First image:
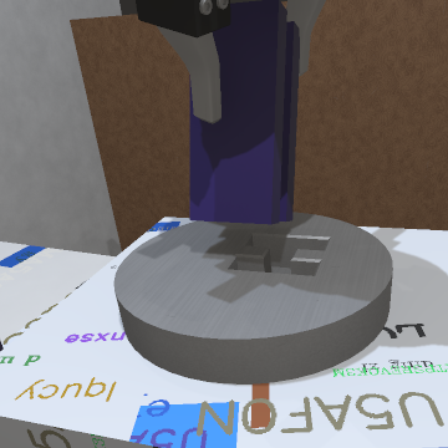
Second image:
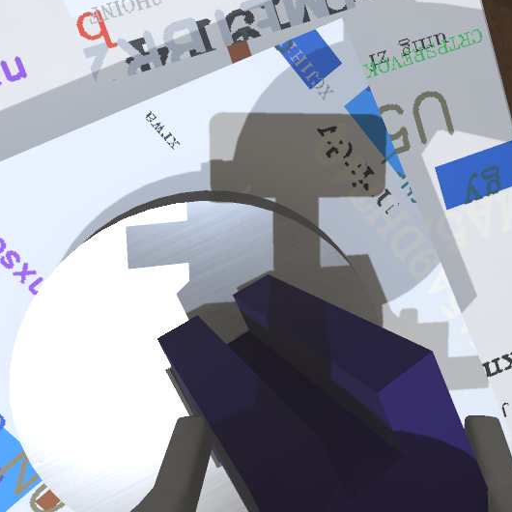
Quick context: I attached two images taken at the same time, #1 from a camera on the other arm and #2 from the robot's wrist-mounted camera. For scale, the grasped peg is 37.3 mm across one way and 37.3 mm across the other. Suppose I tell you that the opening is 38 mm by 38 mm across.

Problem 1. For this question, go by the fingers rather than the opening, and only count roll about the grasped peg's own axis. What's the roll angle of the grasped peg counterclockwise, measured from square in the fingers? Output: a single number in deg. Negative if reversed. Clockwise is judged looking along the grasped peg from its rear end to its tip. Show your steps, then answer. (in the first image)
Across its tip, its midline runs from (206, 218) to (282, 222)
Square in the fingers, that would run from (216, 218) to (274, 223)
So it's rolled about 25° counterclockwise
=> 25
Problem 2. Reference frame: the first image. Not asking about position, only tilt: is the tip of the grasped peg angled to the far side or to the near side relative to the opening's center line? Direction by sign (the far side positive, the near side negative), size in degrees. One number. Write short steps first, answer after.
If it were straight, the grasped peg would be seen about 69° from end-on
It's seen about 87° from end-on
Its rear end leans 87 - 69 = 18° to the far side, so its tip points to the near side
=> -18
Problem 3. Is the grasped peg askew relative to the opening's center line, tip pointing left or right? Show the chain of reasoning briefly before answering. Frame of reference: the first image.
Tip at (243, 220)
50 mm back along its center line: (246, 106)
If it were straight, that would be at (234, 106)
The difference has a component of 11.3 px right
At about 2.34 px/mm, that's 11.3 / 2.34 = 4.8 mm
Its rear end leans asin(4.8 / 50) = 6° that way, so its tip points left
=> Left
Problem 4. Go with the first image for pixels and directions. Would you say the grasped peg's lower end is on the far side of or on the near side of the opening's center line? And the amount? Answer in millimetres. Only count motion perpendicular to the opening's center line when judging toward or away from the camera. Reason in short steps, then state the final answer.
The first image: tip at (243, 220), opening at (279, 252)
The second image: tip at (240, 357), opening at (247, 392)
Let g be the gap along the axis, d the offset away from the first image's camera, and s the offset to the right in the first image
s ≈ -15.5 mm
In the first image it looks 15.4 mm out along the axis: 0.9 g + 0.43 d + 0.02 s = 15.4
In the second image it looks -10.3 mm out along the axis: 0.49 g - 0.57 d + 0.66 s = -10.3
Solving: g = 12.3 mm, d = 10.7 mm
=> Far side, 10.7 mm
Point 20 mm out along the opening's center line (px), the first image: (277, 210)
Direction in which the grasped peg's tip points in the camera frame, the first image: [-0.03, 0.98, 0.19]
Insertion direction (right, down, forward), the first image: [0.06, 0.87, 0.49]
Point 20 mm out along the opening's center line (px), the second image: (247, 428)
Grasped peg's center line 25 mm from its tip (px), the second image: (267, 384)
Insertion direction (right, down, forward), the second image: [-0.17, -0.12, 0.98]
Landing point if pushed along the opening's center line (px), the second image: (240, 339)
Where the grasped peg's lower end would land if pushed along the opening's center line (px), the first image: (245, 244)
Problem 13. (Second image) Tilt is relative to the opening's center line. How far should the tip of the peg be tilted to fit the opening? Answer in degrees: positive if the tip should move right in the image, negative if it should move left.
+17°
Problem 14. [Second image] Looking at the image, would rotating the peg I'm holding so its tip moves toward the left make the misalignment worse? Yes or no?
Yes
